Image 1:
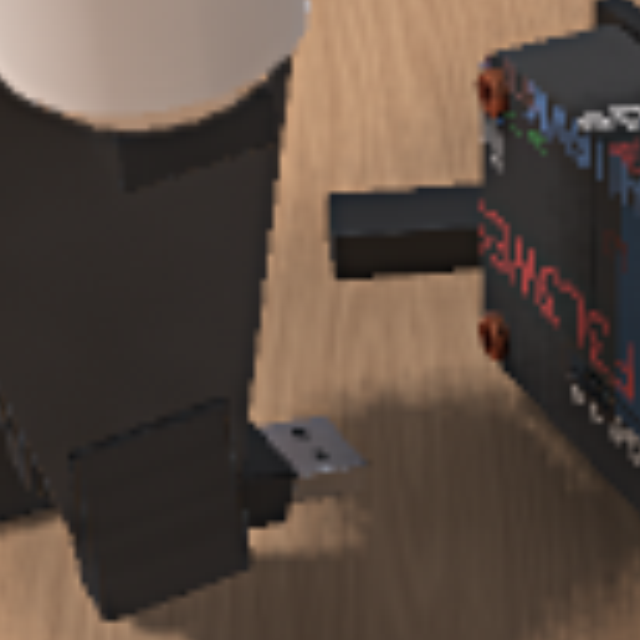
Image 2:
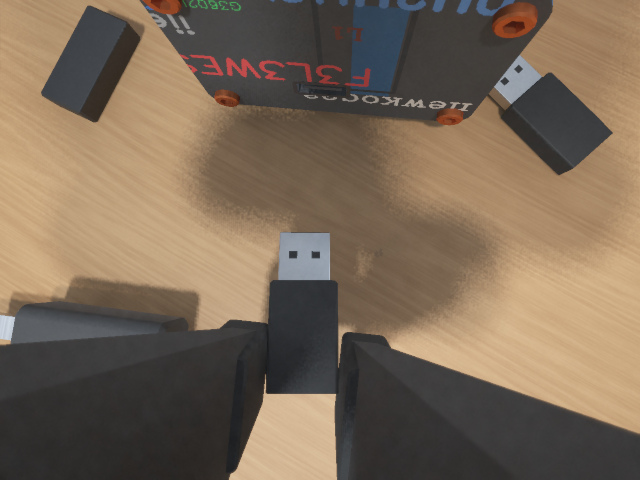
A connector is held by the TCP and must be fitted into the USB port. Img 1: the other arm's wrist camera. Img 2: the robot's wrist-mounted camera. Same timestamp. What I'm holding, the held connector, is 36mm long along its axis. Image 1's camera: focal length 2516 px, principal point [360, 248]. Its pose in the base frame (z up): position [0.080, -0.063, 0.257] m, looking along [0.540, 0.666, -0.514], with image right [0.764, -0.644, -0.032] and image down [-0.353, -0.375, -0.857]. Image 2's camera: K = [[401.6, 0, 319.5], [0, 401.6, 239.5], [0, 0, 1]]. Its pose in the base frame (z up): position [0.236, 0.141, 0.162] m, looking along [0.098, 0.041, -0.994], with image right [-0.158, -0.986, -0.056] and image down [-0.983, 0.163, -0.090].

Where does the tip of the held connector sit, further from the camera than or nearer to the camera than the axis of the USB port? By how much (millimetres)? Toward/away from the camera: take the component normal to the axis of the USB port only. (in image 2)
nearer, 0.1 mm
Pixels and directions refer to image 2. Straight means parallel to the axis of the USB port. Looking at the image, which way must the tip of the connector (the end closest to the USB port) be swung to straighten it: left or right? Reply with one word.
right
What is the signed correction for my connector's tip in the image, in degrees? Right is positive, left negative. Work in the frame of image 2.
5.3°
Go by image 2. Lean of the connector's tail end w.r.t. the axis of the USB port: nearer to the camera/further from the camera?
nearer
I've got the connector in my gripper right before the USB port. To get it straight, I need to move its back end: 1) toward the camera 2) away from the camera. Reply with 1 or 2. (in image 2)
2
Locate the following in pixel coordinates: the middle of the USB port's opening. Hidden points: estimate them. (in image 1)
[589, 381]
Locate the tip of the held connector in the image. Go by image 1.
[343, 453]
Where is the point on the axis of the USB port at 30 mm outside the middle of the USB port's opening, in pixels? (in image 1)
[390, 439]
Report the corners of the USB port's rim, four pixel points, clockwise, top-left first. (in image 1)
[568, 344], [612, 388], [611, 418], [567, 373]
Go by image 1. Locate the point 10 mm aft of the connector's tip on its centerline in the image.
[278, 463]
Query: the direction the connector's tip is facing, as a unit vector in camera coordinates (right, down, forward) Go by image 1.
[0.84, -0.10, 0.54]
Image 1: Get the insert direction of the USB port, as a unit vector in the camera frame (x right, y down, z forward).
[0.91, -0.24, 0.34]
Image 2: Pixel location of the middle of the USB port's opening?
[321, 89]
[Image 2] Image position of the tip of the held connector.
[305, 234]
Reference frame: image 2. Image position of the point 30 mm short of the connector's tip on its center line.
[303, 364]
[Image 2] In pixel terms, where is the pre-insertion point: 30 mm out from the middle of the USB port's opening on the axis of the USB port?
[308, 207]
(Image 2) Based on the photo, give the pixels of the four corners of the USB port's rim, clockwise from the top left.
[296, 83], [346, 87], [346, 96], [298, 92]
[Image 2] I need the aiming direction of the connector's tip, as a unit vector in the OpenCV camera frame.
[0.00, -0.95, 0.31]
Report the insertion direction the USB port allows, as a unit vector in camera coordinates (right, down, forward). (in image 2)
[0.11, -0.99, 0.08]
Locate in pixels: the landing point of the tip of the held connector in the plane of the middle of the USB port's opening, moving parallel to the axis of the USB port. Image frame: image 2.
[321, 89]
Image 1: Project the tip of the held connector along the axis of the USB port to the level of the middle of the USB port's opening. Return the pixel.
[589, 380]
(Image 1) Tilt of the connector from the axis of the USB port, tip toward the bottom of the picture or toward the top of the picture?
down
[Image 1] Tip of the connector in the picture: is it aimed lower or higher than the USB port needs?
lower
